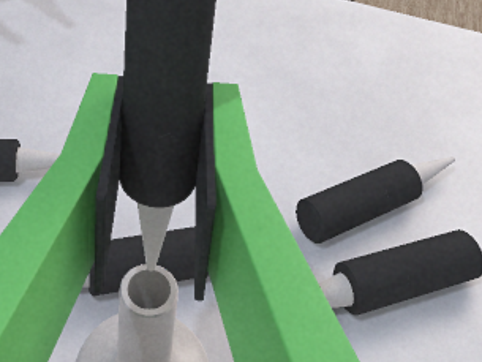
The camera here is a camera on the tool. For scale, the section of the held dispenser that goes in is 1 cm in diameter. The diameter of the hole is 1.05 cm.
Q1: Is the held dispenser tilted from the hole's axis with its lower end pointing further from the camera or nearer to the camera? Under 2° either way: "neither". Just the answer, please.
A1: neither
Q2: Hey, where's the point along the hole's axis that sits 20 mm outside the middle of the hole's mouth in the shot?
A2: (153, 230)
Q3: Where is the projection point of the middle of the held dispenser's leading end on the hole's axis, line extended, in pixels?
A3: (151, 254)
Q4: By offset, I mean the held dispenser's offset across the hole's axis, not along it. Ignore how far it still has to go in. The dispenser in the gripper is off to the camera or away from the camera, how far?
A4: To the camera, 3 mm.
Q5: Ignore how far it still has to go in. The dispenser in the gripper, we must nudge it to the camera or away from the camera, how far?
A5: Away from the camera, 3 mm.
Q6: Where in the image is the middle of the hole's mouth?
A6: (149, 288)
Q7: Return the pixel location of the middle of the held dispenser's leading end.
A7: (150, 267)
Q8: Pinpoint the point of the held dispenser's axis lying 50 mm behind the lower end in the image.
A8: (164, 92)
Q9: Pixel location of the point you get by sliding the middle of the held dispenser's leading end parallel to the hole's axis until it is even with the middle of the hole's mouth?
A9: (148, 301)
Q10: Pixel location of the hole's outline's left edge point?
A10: (127, 287)
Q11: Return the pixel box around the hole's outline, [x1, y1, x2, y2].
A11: [127, 269, 170, 309]
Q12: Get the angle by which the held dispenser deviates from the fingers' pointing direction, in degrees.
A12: 90°
